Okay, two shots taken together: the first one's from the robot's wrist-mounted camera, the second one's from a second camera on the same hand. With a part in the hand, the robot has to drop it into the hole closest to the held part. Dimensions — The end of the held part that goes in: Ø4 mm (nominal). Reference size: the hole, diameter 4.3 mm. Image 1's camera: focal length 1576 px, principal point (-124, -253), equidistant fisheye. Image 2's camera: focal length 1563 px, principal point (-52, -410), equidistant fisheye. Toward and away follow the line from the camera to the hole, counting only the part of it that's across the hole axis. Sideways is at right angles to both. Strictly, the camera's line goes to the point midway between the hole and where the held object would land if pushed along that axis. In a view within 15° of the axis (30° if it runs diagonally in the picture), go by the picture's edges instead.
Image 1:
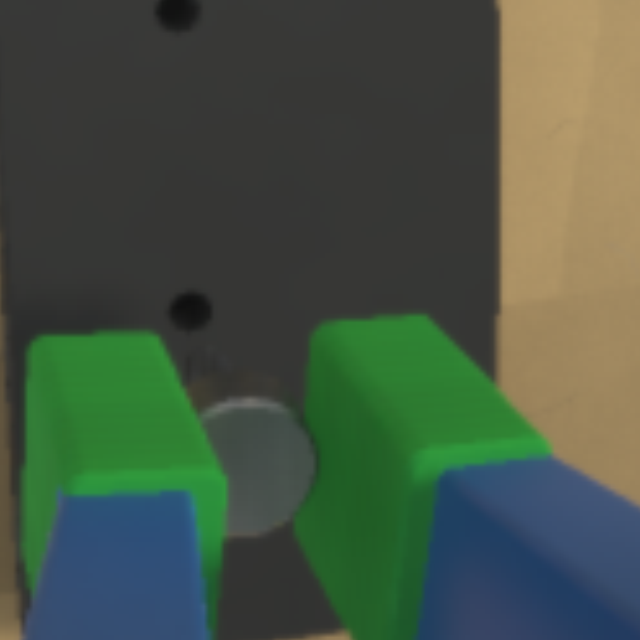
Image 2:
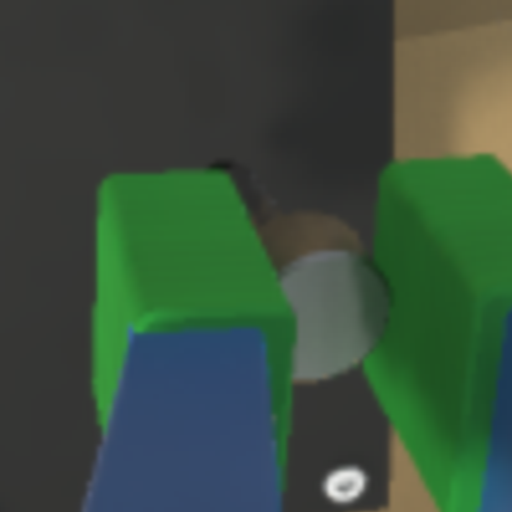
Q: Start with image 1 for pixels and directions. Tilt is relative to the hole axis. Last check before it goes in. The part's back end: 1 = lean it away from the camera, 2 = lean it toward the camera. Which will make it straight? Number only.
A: 1
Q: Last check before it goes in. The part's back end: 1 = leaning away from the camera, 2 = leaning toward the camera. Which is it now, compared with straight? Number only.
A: 2
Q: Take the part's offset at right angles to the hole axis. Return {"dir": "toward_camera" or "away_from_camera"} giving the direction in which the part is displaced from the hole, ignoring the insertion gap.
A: {"dir": "away_from_camera"}
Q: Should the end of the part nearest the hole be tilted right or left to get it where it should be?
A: left
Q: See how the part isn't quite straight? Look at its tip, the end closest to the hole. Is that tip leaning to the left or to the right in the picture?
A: Right
